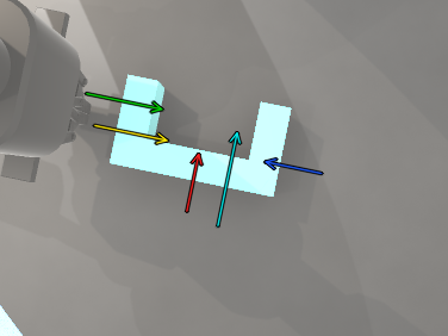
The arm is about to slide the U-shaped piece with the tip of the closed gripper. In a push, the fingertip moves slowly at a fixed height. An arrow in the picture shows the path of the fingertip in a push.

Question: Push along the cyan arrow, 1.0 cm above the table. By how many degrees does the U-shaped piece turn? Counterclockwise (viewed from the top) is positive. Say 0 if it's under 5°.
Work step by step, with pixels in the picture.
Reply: The push goes from (217, 226) to (237, 132).
In the picture, it goes mostly up.
The center of mass is at (200, 147).
The push's line passes right of the center of mass.
Pushing up, right of the center of mass, turns it counterclockwise.
Answer: 40
